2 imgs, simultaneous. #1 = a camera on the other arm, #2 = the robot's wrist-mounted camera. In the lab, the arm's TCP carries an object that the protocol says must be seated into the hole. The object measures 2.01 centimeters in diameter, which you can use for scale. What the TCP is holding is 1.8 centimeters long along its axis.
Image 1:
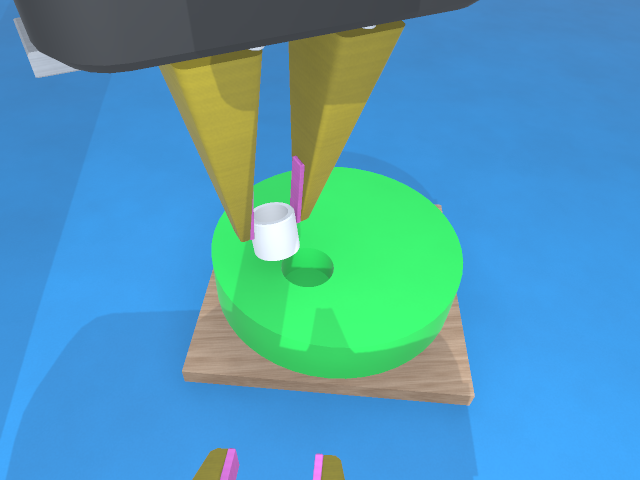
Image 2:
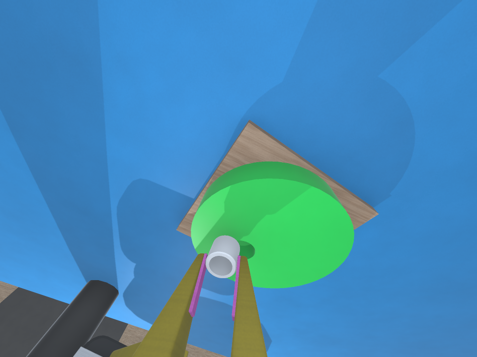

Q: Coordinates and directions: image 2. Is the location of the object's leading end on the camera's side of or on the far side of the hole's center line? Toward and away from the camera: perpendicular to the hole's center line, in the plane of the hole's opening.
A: Camera's side
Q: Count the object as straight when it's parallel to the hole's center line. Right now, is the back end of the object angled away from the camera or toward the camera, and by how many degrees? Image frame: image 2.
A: Toward the camera, 14 degrees
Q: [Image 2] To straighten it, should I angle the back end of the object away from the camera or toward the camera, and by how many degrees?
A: Away from the camera, 14 degrees
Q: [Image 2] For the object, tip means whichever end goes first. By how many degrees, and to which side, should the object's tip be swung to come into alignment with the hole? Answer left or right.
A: 4 degrees, left
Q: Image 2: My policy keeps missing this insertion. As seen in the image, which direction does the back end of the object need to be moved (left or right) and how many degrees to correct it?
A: Right, 4 degrees
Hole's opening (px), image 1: [307, 266]
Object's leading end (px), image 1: [277, 247]
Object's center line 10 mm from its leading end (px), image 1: [273, 228]
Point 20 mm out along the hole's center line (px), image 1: [308, 234]
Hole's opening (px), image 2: [240, 250]
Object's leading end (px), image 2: [226, 247]
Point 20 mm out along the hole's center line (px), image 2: [237, 276]
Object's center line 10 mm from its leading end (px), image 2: [223, 257]
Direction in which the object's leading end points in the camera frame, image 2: [0.13, -0.27, 0.95]
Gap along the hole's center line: 0.007 m
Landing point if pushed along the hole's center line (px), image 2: [227, 240]
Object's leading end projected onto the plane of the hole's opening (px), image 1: [277, 257]
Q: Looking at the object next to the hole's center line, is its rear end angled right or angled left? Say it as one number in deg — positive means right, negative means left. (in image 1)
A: -8
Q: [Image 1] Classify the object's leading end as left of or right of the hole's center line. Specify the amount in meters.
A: 0.013 m left
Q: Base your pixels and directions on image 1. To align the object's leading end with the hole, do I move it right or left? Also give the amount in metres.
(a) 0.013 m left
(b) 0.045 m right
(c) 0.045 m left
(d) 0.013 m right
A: d
